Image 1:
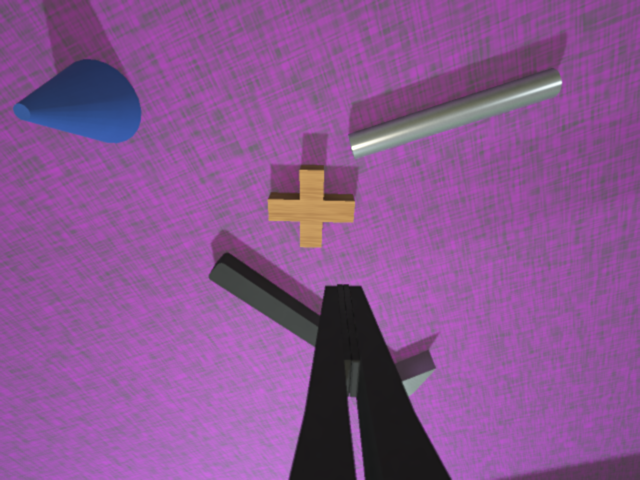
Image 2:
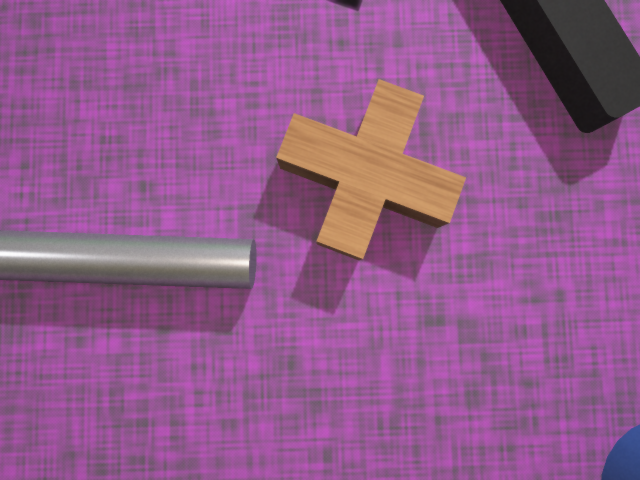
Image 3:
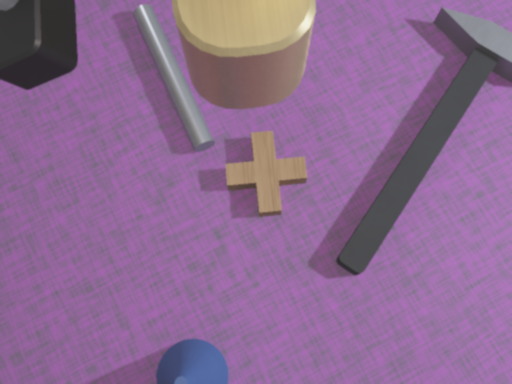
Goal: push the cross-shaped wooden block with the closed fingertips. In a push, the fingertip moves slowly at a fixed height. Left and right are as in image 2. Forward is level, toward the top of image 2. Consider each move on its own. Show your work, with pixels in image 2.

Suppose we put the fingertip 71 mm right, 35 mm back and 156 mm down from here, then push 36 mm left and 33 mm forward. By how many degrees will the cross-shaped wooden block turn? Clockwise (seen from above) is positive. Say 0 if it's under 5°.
Center of mass: (368, 172)
Path: (484, 278) to (399, 202)
The line of the push goes through the center of mass.
The fingertip meets that side 68° from head-on, so it slides along it, and the force ends up right of the center of mass.
That turns it counterclockwise.
Answer: -14

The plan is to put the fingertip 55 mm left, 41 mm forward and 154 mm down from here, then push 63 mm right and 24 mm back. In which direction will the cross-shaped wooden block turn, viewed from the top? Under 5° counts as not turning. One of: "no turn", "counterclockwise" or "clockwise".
Center of mass: (368, 172)
Path: (189, 105) to (336, 160)
The line of the push goes through the center of mass.
That leaves almost no lever to turn it.
Answer: no turn

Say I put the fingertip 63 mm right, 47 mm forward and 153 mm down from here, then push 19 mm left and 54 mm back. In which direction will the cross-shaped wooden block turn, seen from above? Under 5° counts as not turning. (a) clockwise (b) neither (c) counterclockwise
Center of mass: (368, 172)
Path: (461, 90) to (420, 212)
Looking along the push, its line passes 26 mm left of the center of mass.
Pushing on the left turns it clockwise.
Answer: a
